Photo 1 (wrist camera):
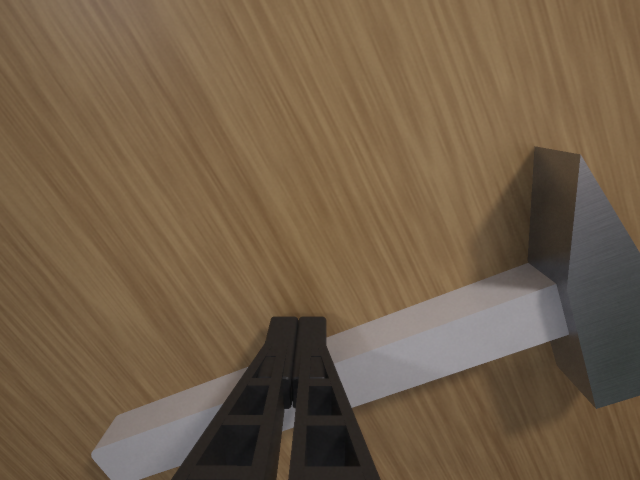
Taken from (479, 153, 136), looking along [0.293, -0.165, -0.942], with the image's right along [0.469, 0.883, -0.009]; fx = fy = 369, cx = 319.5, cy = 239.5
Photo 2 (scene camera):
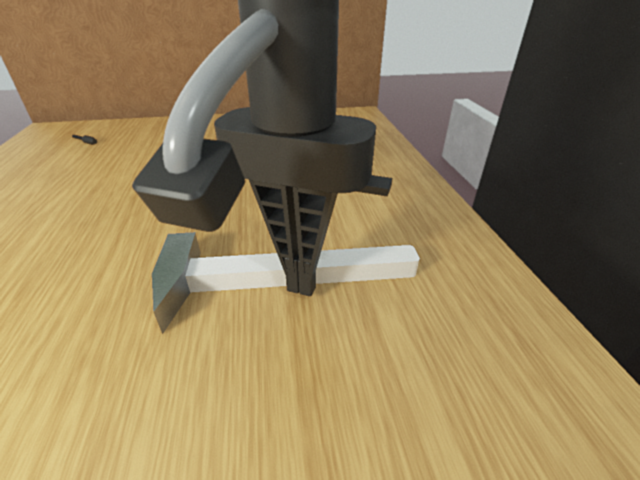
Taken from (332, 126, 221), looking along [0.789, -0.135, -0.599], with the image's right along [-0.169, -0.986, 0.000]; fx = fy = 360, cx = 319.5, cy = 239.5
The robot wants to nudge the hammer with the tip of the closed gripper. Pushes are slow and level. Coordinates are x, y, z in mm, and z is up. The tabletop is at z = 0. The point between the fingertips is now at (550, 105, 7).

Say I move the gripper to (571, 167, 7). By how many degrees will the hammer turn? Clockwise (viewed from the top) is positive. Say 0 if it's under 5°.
-18

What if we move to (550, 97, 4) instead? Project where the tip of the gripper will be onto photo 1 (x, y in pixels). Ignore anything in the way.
(283, 333)

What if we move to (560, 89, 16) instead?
(275, 377)

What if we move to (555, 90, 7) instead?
(273, 352)
